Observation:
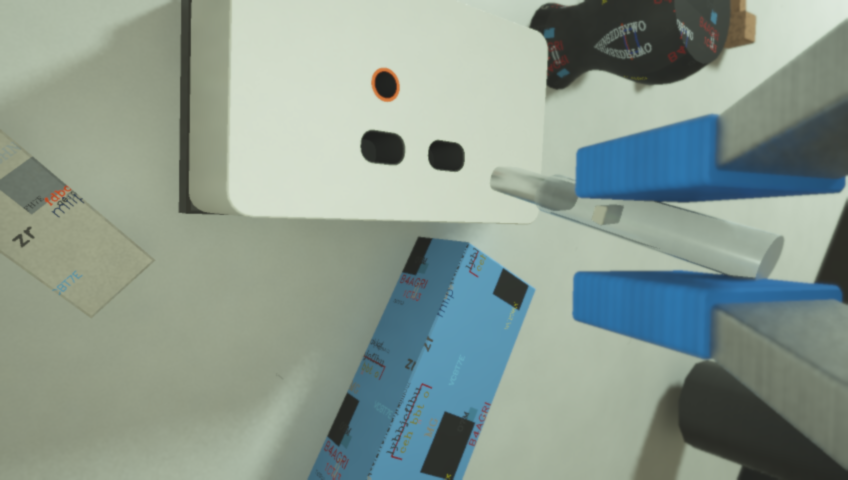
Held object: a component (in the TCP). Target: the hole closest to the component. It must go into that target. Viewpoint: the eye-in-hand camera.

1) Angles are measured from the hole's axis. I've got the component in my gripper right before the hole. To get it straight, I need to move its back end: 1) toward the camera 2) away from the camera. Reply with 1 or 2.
1
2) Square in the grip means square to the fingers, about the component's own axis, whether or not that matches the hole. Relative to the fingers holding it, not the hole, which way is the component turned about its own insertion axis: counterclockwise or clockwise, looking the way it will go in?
Counterclockwise
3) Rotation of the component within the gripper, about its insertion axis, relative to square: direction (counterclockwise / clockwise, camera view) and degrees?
counterclockwise, 5°
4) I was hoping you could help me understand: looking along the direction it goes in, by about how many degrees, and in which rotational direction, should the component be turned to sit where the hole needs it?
3° clockwise
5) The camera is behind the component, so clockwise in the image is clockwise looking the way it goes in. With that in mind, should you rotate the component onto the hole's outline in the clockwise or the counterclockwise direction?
Rotate it in the clockwise direction.
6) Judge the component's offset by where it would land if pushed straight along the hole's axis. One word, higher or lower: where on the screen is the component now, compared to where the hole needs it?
lower
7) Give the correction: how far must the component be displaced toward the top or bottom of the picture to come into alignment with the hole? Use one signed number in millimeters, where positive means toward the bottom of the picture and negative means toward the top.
-7 mm
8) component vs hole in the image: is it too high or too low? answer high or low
low
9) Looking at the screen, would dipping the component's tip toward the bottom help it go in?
Yes
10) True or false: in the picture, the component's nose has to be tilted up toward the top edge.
False
